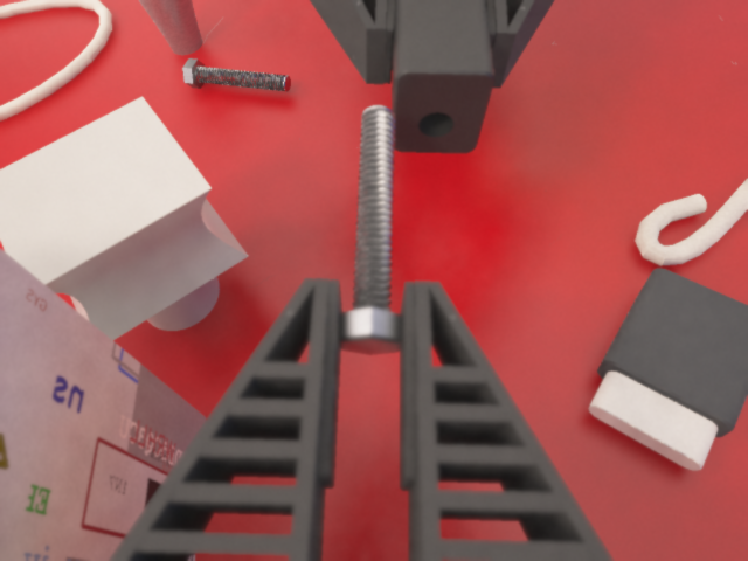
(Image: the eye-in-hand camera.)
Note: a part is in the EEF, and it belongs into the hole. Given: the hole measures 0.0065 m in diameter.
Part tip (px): (378,115)
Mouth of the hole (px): (436,125)
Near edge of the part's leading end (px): (377,104)
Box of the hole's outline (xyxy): [418, 112, 453, 137]
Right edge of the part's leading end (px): (394,115)
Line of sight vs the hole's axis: 48°
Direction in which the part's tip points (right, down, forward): [0.03, -0.93, 0.37]
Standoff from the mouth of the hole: 3.3 mm
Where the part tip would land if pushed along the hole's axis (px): (378,101)
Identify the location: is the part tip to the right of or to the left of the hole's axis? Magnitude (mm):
10.3 mm left
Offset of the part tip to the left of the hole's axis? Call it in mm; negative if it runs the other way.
10.3
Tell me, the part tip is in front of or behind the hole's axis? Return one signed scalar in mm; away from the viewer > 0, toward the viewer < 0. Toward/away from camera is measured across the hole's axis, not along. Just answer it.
-6.4
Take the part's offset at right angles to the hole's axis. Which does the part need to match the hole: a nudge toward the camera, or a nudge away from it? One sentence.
It needs a nudge away from the camera.
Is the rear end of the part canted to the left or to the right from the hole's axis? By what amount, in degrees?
1° left
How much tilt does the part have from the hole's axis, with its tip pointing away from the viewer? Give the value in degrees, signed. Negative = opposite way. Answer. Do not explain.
-5
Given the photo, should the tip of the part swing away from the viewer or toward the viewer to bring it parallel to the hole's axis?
Away
